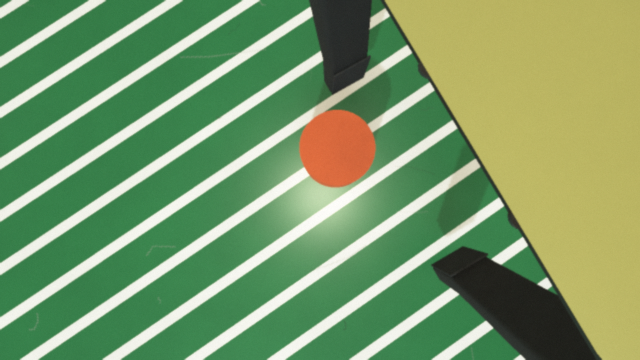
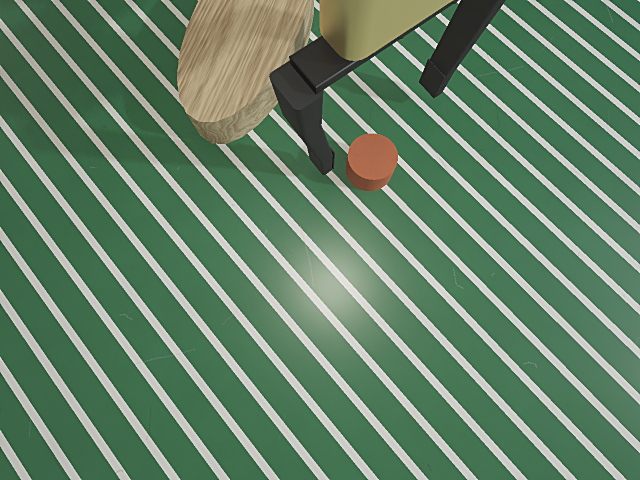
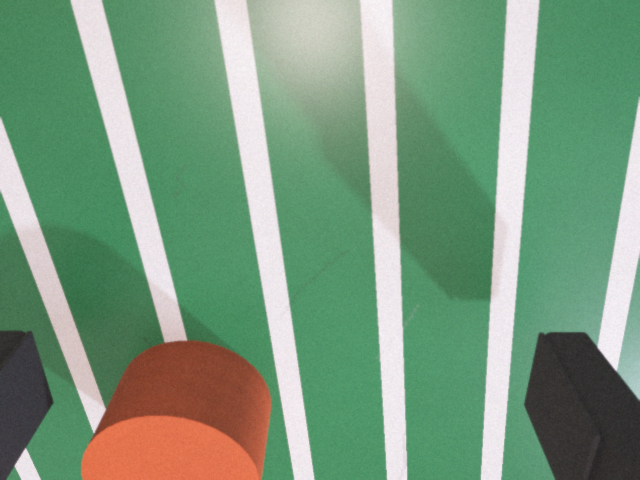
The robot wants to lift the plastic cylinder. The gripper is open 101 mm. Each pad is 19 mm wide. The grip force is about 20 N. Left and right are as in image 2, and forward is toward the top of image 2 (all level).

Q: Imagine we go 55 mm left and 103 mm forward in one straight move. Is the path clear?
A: No.
